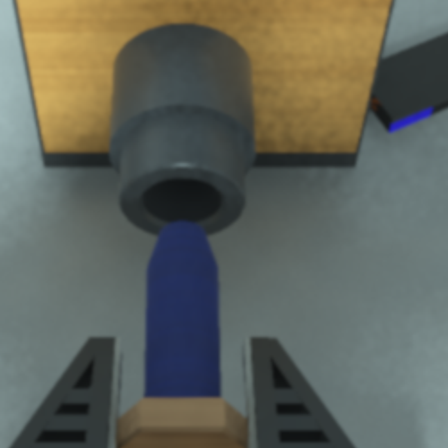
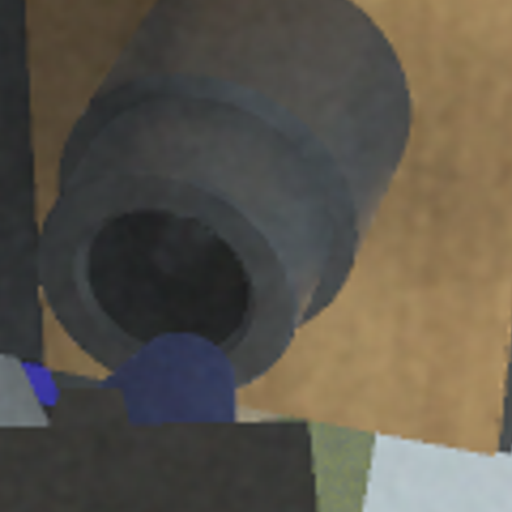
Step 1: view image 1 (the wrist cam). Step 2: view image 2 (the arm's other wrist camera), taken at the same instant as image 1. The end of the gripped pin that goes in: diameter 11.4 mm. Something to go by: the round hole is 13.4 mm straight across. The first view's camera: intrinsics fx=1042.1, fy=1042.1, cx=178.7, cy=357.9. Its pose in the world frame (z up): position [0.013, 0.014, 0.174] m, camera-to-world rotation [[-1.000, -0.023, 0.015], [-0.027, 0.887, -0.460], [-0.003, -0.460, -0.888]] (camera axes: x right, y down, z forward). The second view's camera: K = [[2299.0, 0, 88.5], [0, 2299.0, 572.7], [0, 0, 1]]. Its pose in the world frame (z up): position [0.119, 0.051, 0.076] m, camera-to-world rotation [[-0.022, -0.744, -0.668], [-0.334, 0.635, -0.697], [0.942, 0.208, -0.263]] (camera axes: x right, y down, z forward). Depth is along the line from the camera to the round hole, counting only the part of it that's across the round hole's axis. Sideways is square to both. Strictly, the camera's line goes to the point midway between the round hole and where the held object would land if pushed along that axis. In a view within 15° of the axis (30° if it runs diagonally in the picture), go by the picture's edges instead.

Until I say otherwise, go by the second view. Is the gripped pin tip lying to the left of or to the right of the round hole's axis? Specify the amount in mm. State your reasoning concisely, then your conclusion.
Tip at [186, 373], round hole at [163, 288]
Gap along the axis ≈ 9.6 mm
Pushed straight in, it lands at [224, 299]
Its miss has a component of 59.2 px right
Scale that way ≈ 12.86 px/mm
Offset = 59.2 / 12.86 = 4.6 mm
So: right, 4.6 mm

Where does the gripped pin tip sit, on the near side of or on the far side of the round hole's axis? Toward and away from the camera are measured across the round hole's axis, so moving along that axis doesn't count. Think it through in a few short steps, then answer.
The second view: tip at [186, 373], round hole at [163, 288]
The first view: tip at [182, 235], round hole at [182, 204]
Let g be the gap along the axis, d the offset away from the second view's camera, and s the offset to the right in the second view
s ≈ 4.6 mm
In the second view it looks 4.7 mm out along the axis: 0.64 g + 0.77 d - 0.02 s = 4.7
In the first view it looks 0.0 mm across the axis (right is positive): 0.93 d + 0.38 s = 0.0
Solving: g = 9.7 mm, d = -1.9 mm
So: near side

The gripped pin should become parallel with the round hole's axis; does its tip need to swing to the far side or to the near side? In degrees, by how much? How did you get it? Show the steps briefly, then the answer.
Tip at [186, 373]
10 mm back along its center line: [149, 457]
If it were straight, that would be at [144, 456]
The difference has a component of 1.3 px to the near side
At about 10.06 px/mm, that's 1.3 / 10.06 = 0.1 mm
Its tail end leans asin(0.1 / 10) = 1° that way, so its tip points to the far side
So: near side, 1°
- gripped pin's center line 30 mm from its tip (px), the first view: [182, 402]
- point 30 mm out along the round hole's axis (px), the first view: [182, 362]
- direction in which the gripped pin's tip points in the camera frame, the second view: [0.30, -0.66, 0.69]
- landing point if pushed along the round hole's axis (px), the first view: [182, 187]

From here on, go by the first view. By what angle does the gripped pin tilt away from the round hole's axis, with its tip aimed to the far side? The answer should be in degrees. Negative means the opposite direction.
2

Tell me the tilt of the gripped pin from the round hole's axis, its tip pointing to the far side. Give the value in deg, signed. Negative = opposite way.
2
